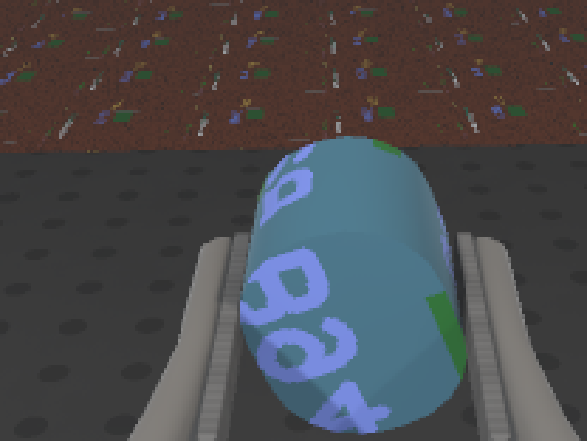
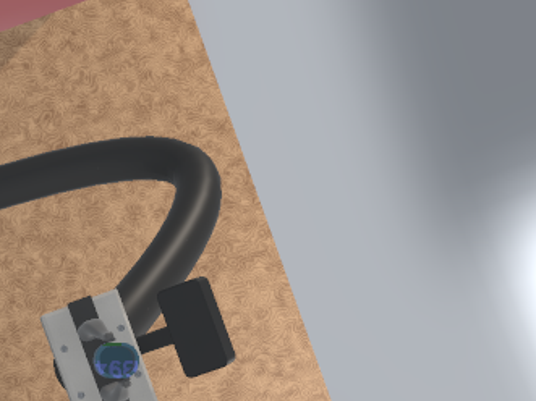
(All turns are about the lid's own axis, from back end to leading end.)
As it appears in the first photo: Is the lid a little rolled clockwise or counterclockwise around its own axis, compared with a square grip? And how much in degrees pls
Counterclockwise, 21.2°
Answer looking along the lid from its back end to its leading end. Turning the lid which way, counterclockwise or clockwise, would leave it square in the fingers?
Clockwise
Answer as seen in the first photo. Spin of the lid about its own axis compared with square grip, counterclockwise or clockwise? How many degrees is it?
Counterclockwise, 21.2°
